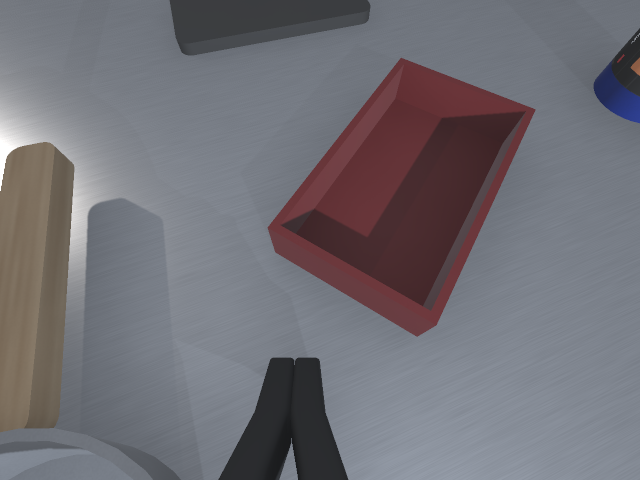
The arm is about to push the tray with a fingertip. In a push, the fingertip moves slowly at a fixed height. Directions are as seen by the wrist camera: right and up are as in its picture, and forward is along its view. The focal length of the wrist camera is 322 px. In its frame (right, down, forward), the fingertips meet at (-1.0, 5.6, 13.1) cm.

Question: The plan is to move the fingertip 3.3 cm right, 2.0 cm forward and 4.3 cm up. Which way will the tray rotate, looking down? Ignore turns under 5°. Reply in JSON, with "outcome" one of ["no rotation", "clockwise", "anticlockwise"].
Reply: {"outcome": "no rotation"}
